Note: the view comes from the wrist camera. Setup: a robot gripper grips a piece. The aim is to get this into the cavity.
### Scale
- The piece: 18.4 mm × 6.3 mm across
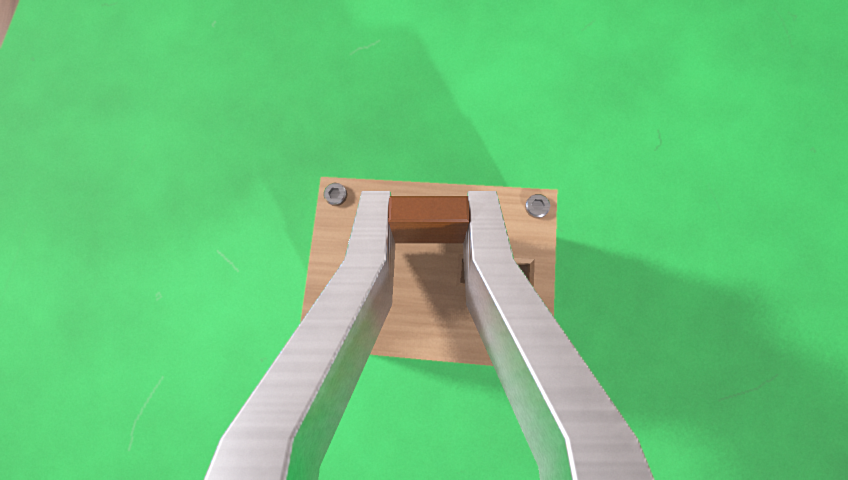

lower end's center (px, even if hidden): [429, 232]
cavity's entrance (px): [495, 272]
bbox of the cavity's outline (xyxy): [460, 257, 530, 287]
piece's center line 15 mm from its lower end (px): [429, 215]
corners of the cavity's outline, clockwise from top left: [462, 257], [530, 262], [529, 287], [460, 282]
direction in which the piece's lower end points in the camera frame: [0.01, 0.27, 0.96]
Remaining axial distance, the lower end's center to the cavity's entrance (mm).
Can't tell exactly when looking along the axis: roughly 2 to 16 mm. A side view would help.
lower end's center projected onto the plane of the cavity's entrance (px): [431, 238]
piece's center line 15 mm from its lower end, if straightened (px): [424, 219]
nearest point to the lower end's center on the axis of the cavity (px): [496, 269]
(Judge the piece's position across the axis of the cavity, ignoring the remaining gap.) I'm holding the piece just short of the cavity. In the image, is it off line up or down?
up
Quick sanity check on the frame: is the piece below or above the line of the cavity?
Above
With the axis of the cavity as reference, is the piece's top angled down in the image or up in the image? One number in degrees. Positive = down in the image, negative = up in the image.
-3
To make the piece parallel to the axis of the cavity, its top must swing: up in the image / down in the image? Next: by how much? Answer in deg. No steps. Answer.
3° down
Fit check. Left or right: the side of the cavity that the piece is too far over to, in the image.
Left
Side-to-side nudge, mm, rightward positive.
18.0 mm
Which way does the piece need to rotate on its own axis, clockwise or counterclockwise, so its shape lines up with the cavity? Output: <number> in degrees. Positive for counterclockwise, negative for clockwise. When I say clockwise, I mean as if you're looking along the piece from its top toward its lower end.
-5
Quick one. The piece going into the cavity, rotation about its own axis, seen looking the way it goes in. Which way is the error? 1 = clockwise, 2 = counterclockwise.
2
